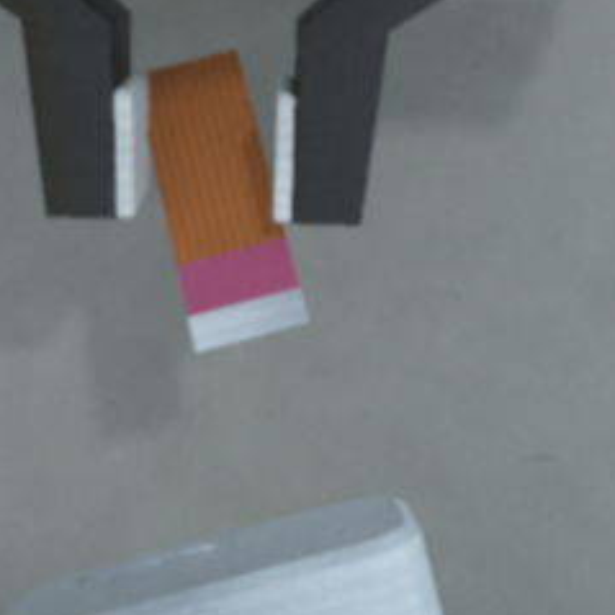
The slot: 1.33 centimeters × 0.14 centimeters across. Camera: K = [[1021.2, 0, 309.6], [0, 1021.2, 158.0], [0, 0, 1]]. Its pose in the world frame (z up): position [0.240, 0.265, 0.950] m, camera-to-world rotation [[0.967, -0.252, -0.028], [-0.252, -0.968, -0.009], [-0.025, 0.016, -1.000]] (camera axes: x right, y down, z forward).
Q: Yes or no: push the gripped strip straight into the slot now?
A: No. Tilt the gripped strip's rear end 11° towards the camera, pivoting on its leading end. Shift the gripped strip 15.9 mm left and 7.4 mm towards the camera. Then slide it straight in.
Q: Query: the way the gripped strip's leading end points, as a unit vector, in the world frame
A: [0.03, -0.95, 0.32]
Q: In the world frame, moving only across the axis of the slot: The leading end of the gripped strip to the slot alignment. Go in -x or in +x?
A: -x
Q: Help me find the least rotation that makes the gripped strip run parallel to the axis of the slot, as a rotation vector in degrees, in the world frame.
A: [11, 0, -1]
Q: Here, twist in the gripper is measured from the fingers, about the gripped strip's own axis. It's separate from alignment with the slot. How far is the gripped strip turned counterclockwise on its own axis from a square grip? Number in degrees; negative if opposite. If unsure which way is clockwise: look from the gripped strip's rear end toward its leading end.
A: -3
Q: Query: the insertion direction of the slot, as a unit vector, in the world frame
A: [0.00, -0.99, 0.13]
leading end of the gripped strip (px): (253, 338)
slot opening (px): (147, 563)
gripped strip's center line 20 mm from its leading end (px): (212, 171)
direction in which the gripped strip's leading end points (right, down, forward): [0.26, 0.92, -0.31]
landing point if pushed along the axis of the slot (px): (293, 505)
